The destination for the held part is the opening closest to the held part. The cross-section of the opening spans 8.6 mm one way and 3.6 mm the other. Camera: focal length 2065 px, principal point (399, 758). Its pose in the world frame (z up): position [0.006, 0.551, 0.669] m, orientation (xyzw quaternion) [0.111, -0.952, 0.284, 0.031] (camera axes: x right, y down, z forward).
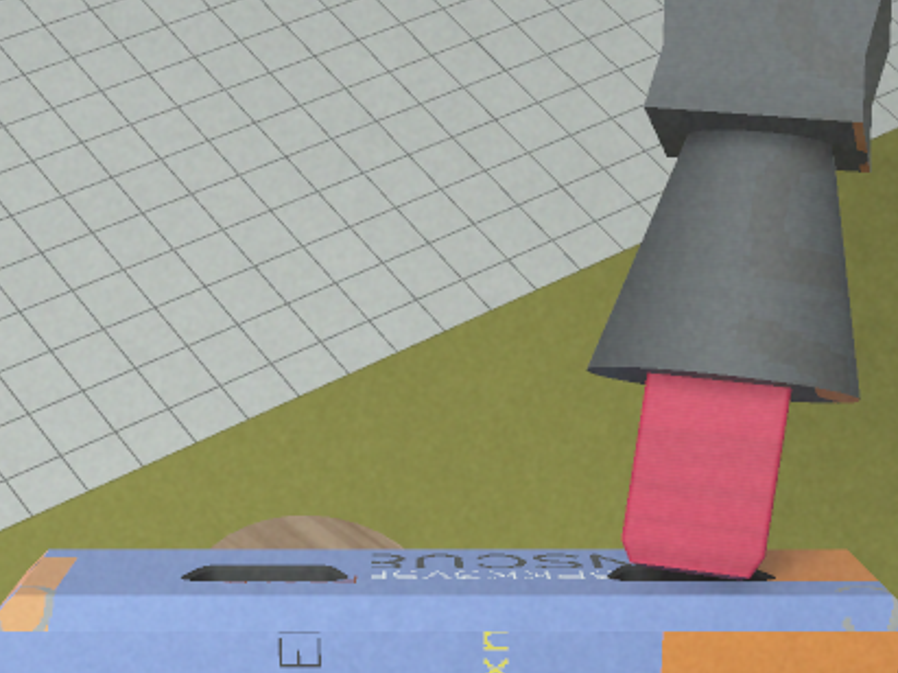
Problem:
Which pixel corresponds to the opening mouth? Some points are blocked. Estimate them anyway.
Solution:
(688, 572)
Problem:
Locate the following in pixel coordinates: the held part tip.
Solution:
(691, 571)
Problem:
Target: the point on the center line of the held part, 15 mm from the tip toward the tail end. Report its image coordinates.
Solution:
(735, 291)
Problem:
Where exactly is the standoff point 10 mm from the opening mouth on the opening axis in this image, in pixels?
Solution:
(696, 387)
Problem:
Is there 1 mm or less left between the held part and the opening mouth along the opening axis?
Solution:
yes
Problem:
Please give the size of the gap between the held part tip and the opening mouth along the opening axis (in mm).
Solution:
0.6
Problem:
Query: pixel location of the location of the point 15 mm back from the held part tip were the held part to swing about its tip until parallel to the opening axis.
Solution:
(704, 283)
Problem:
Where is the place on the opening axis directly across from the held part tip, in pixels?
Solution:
(688, 561)
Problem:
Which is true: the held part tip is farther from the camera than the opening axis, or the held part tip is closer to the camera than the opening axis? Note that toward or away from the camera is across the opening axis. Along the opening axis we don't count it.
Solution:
closer
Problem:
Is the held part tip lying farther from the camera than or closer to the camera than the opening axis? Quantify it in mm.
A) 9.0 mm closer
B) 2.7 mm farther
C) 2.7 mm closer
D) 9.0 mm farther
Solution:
C
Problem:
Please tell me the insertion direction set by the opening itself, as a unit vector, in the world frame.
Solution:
[-0.22, 0.61, -0.76]
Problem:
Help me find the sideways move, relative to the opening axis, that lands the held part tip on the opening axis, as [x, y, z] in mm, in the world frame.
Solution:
[0.0, -2.1, -1.7]
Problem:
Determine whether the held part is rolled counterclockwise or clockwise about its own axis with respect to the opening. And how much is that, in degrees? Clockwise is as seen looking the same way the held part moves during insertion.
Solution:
17 deg clockwise
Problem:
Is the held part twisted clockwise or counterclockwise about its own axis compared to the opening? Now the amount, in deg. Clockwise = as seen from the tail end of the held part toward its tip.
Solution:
17 deg clockwise
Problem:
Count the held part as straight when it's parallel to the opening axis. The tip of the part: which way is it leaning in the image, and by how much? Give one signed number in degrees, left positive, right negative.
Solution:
6°
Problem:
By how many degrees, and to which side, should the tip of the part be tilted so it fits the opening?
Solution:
6° to the right
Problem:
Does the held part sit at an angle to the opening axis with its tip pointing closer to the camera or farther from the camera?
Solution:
closer
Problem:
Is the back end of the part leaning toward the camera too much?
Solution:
No
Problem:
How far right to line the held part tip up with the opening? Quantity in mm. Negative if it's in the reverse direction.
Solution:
-0.2
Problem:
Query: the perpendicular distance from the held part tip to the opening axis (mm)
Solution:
2.7
